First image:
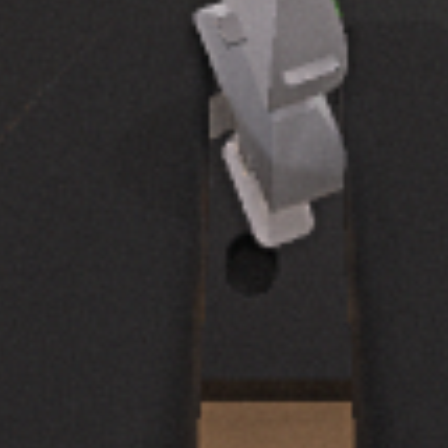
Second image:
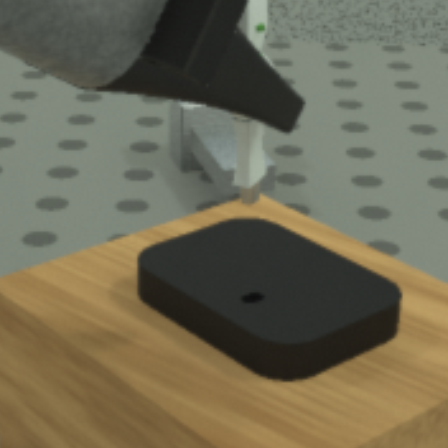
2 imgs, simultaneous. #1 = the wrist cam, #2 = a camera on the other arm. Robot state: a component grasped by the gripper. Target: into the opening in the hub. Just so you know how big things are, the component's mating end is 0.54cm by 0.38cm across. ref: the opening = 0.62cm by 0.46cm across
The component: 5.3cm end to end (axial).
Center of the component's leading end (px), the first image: (267, 204)
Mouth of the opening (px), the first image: (251, 262)
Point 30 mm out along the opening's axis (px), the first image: (246, 153)
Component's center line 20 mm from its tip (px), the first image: (271, 132)
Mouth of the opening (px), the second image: (252, 297)
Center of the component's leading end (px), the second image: (250, 199)
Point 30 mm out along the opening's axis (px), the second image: (256, 183)
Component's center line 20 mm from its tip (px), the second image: (249, 118)
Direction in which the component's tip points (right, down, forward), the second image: [0.02, 0.85, 0.53]
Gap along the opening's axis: 27.3 mm
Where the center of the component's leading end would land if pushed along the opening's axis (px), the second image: (246, 303)
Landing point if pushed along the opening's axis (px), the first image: (268, 296)
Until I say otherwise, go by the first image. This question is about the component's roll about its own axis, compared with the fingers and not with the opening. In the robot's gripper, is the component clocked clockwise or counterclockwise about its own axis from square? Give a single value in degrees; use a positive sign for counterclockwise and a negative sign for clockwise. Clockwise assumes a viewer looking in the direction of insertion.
21
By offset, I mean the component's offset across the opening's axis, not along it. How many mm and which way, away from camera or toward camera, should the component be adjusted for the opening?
3.4 mm away from the camera.
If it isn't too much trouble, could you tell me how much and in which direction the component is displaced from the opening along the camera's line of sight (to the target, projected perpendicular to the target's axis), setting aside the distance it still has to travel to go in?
3.4 mm toward the camera
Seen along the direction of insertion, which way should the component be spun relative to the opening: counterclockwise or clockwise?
It should be spun clockwise.
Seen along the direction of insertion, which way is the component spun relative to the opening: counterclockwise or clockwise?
It's spun counterclockwise.
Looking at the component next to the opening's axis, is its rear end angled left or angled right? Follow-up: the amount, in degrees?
1° right
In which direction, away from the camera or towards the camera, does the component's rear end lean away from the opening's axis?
Towards
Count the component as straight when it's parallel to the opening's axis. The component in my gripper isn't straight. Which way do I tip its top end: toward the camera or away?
Away from the camera.
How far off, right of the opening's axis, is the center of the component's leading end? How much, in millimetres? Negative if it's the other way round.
1.5
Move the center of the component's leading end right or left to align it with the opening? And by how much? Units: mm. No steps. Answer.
1.5 mm left
